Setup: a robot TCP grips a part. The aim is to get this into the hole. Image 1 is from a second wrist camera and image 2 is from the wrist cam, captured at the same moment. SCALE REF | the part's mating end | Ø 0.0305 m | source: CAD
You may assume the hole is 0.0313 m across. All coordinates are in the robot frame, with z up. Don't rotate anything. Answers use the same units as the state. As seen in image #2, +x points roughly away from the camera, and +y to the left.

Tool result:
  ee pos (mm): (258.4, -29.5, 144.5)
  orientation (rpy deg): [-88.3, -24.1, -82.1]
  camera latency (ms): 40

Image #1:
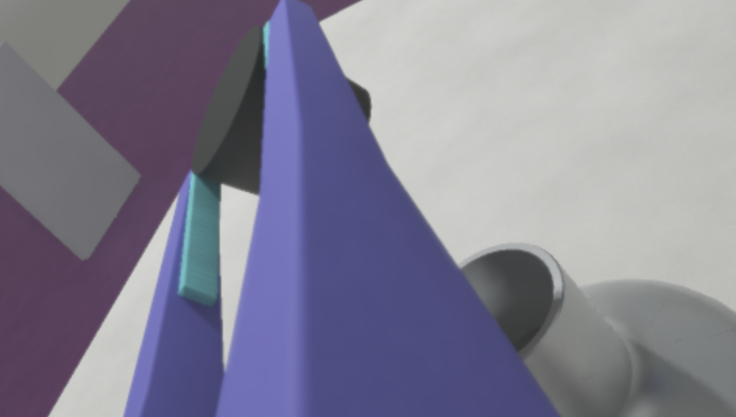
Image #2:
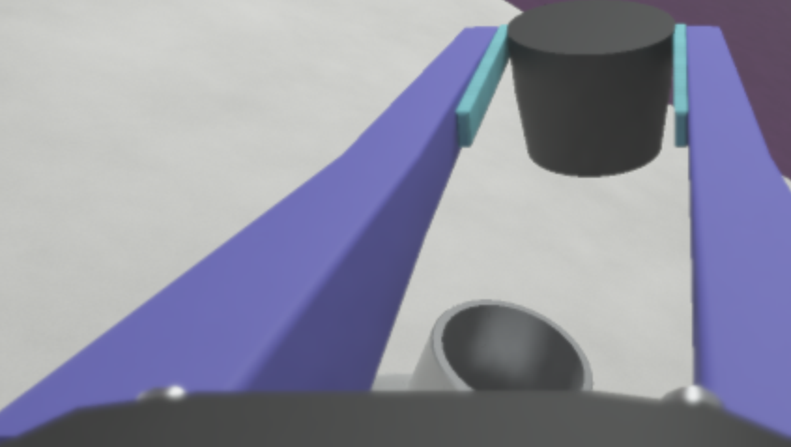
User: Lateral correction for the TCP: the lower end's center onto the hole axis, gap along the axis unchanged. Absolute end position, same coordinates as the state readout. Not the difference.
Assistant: (252.8, -32.7, 144.5)

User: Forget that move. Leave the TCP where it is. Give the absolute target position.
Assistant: (258.4, -29.5, 144.5)
